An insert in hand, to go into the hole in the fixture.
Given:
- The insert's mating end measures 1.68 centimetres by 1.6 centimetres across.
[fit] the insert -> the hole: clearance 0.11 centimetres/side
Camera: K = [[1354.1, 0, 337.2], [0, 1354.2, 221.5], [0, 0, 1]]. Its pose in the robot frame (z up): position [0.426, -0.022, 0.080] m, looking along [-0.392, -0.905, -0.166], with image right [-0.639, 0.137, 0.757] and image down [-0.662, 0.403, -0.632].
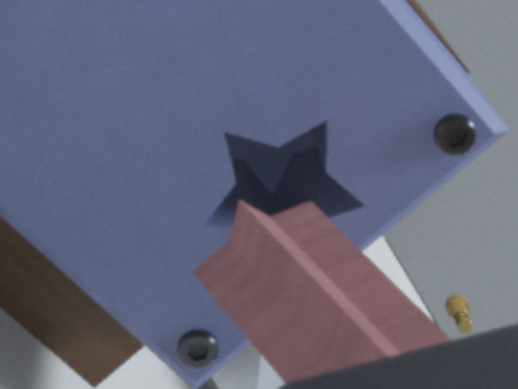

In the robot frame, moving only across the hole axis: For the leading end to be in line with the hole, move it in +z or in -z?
+z

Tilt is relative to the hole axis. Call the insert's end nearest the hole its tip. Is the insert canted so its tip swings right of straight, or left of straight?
Left

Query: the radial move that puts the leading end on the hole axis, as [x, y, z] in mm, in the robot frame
[-0.9, 0.0, 5.2]

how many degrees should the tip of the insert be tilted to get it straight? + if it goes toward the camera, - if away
-17°

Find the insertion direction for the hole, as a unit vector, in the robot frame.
[0.00, -1.00, 0.00]

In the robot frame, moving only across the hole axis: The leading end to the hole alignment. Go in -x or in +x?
-x

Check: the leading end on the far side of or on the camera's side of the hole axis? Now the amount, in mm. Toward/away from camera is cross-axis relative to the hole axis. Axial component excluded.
Far side, 1.8 mm

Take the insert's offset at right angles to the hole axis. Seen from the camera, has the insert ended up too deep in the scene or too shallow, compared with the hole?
Too deep

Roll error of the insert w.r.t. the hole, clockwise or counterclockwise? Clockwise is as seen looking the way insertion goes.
Clockwise
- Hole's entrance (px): (282, 191)
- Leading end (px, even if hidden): (254, 248)
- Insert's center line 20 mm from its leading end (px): (342, 344)
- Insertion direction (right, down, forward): [-0.14, -0.40, 0.90]
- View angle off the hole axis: 23 degrees
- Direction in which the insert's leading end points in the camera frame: [-0.53, -0.52, 0.68]
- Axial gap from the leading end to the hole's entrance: 10.9 mm
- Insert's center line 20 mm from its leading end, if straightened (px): (269, 327)
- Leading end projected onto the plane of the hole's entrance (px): (247, 212)
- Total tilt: 27 degrees
